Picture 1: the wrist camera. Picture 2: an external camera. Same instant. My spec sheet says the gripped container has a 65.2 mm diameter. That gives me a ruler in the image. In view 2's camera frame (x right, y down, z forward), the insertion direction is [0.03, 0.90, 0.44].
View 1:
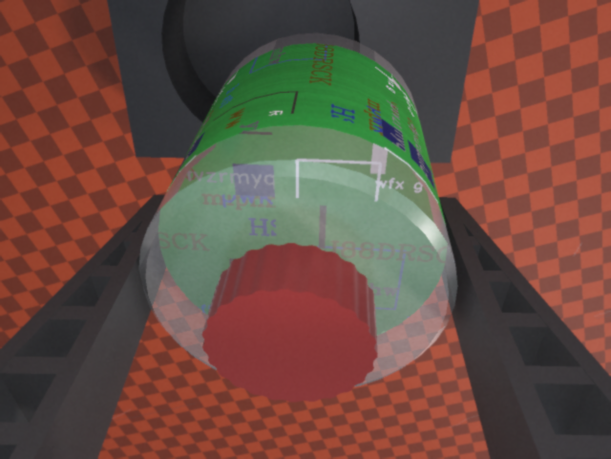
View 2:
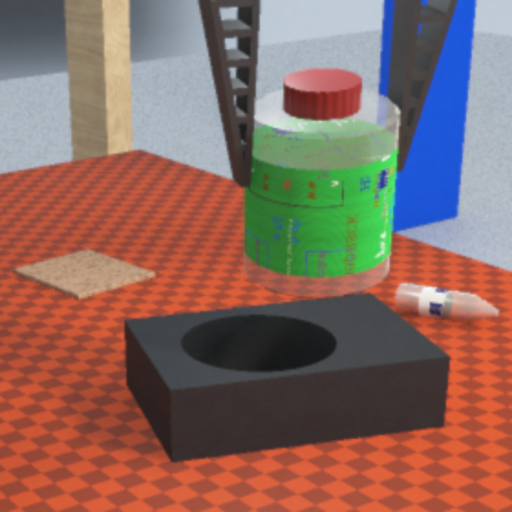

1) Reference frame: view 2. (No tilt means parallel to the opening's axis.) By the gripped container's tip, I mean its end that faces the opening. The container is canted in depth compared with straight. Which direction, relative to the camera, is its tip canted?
Away from the camera
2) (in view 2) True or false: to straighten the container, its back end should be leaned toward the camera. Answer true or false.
false
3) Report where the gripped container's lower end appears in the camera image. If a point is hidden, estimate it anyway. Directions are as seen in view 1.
[315, 135]
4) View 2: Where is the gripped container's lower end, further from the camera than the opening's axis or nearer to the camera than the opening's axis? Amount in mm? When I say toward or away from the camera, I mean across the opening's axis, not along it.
nearer, 9 mm
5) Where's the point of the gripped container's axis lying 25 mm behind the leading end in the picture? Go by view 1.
[310, 176]
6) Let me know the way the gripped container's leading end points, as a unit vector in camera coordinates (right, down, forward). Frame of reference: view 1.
[0.07, -0.62, 0.78]
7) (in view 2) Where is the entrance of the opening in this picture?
[258, 341]
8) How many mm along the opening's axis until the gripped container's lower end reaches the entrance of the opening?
40 mm
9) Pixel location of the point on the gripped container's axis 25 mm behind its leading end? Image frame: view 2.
[317, 217]
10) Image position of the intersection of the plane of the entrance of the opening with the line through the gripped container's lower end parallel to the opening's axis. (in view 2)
[312, 349]
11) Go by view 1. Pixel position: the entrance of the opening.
[260, 52]
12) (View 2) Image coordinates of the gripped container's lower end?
[315, 268]
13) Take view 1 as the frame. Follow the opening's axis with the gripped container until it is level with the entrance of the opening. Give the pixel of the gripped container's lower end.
[315, 99]
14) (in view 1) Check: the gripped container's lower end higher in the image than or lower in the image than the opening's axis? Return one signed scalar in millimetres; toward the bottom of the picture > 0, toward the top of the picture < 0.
17
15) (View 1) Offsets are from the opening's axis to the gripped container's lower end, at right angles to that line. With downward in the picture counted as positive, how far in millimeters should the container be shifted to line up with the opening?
-17 mm
